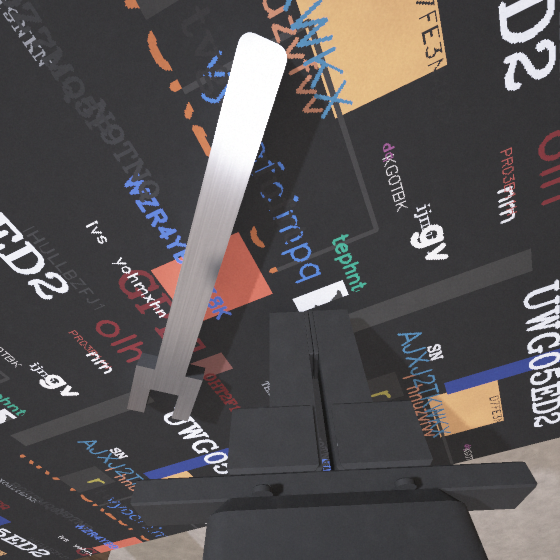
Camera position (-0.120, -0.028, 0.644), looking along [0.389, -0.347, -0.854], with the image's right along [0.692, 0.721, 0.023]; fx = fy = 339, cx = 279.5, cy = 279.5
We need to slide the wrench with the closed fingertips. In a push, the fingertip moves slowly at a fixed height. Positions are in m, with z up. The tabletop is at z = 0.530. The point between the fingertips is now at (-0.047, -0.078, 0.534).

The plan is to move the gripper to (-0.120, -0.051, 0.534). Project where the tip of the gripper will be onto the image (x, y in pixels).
(213, 137)

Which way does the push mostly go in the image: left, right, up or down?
up

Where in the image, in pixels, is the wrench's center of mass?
(193, 294)

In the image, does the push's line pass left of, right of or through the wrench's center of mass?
Right of it

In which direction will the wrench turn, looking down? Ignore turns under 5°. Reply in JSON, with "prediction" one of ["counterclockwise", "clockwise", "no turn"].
{"prediction": "counterclockwise"}
